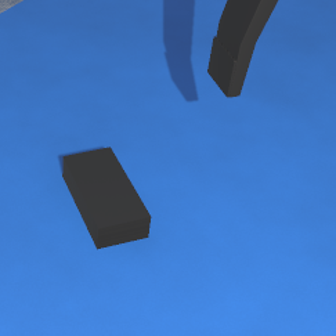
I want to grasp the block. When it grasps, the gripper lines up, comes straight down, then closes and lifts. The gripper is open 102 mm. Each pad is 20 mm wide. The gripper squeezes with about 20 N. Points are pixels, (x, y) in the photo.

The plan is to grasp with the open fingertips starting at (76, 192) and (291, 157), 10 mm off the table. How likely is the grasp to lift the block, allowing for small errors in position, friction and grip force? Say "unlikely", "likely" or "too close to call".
too close to call
